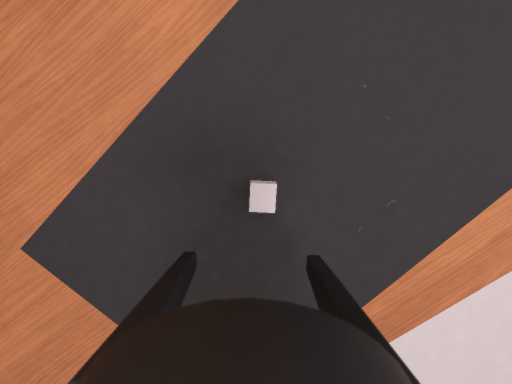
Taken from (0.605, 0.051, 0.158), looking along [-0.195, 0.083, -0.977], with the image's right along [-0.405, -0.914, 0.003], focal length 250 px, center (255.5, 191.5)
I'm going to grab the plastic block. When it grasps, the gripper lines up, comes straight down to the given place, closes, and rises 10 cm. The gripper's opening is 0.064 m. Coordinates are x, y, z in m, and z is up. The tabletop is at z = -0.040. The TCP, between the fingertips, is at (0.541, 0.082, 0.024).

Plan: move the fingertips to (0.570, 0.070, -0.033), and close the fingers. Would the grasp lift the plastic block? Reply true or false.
true

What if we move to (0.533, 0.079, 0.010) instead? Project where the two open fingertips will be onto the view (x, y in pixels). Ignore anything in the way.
(210, 258) and (310, 261)

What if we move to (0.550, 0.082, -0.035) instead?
(208, 216) and (288, 218)

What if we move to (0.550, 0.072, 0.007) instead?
(210, 230) and (310, 232)
